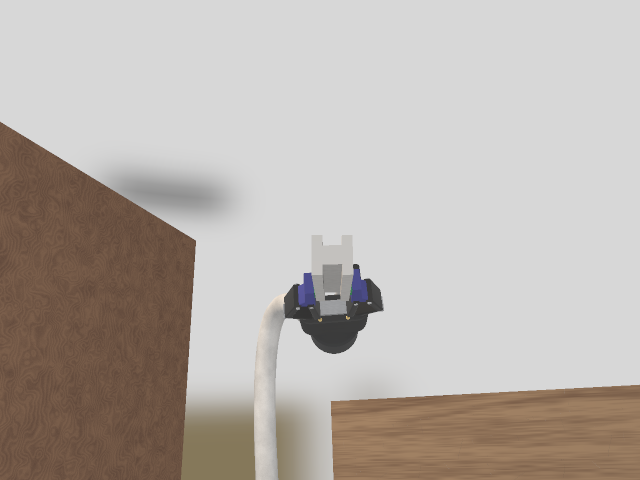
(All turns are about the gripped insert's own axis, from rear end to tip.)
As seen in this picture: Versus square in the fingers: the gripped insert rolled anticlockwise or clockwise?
clockwise
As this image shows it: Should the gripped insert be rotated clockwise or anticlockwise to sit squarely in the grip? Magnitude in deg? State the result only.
anticlockwise, 4°
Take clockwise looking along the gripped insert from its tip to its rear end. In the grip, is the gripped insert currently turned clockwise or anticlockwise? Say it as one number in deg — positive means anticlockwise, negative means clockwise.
-4
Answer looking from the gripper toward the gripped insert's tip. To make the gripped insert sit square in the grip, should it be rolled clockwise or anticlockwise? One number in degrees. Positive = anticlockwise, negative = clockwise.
-4
